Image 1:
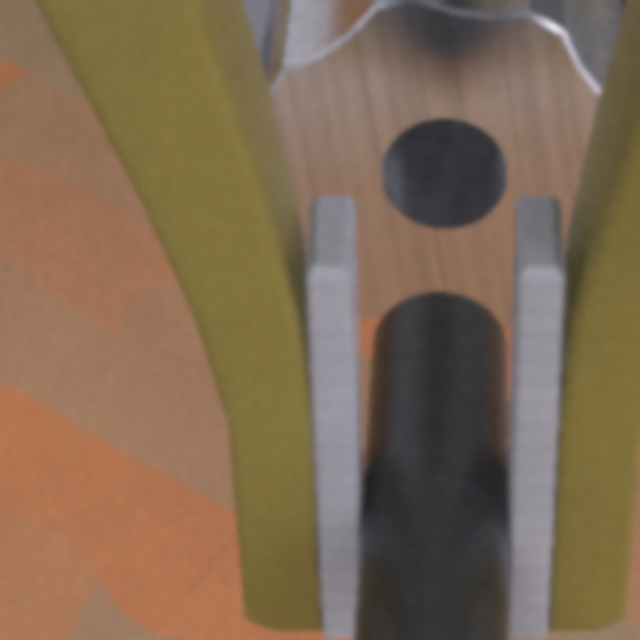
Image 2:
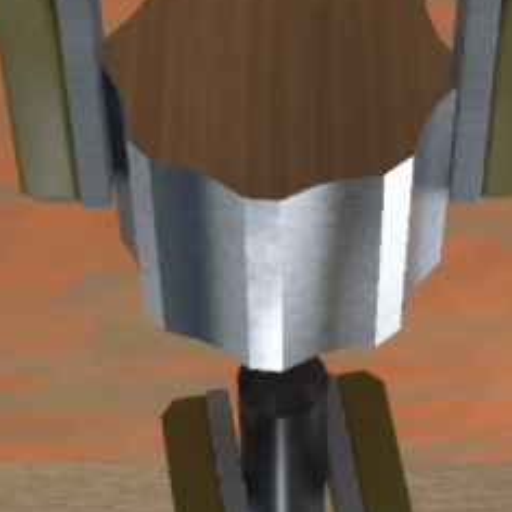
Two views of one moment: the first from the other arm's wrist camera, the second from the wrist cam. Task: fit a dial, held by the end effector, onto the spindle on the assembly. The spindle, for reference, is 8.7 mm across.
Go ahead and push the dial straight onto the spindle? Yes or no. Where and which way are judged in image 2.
Yes. It's lined up and straight, so slide it straight on.
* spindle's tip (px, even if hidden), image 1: [439, 334]
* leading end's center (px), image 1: [444, 174]
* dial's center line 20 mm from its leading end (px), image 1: [448, 38]
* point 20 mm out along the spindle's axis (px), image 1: [444, 174]
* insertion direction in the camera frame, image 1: [-0.02, 0.67, -0.74]
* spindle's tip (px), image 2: [282, 370]
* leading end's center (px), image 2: [281, 239]
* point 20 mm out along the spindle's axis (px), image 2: [281, 240]
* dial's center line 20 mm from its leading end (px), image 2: [279, 82]
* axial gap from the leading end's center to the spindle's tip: 20.1 mm
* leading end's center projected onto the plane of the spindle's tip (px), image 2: [282, 369]
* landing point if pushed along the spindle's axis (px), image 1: [440, 335]
